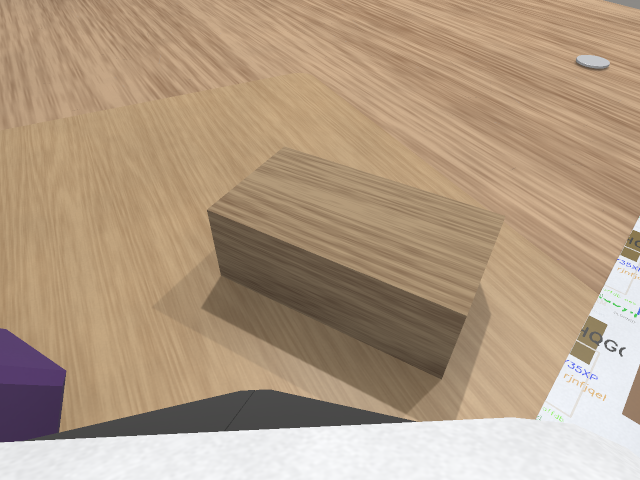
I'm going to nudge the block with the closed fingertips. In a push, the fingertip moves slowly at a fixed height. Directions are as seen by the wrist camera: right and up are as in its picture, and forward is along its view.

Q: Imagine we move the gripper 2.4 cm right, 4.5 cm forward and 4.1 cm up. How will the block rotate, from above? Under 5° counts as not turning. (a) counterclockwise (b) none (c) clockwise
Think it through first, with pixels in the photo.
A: The push goes from (256, 408) to (345, 237).
In the photo, it goes mostly up.
The center of mass is at (352, 248). Projected to the push's height, it's at (354, 227).
The push's line passes through the center of mass.
Pushing up, through the center of mass, slides it with almost no turn.
Answer: b

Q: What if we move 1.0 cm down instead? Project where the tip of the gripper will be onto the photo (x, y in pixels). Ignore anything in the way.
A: (256, 451)

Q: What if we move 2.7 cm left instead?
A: (141, 408)

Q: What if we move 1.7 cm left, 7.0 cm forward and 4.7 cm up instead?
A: (239, 222)

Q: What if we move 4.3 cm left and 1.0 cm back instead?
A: (48, 428)

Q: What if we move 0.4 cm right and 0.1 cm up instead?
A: (273, 404)
